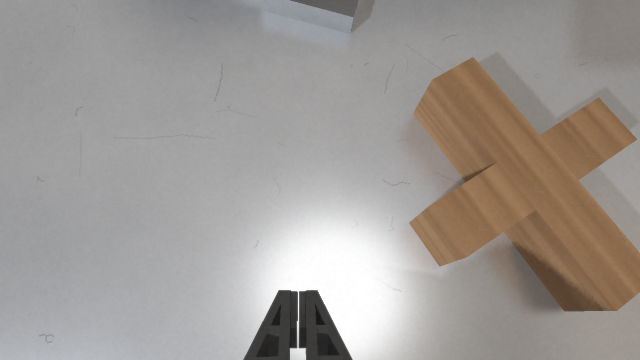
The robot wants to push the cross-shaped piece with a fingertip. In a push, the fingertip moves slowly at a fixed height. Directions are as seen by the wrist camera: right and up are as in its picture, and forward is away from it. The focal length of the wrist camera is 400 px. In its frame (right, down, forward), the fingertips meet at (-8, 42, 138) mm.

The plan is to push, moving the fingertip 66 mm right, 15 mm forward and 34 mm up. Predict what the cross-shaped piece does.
It slides along with almost no turn.
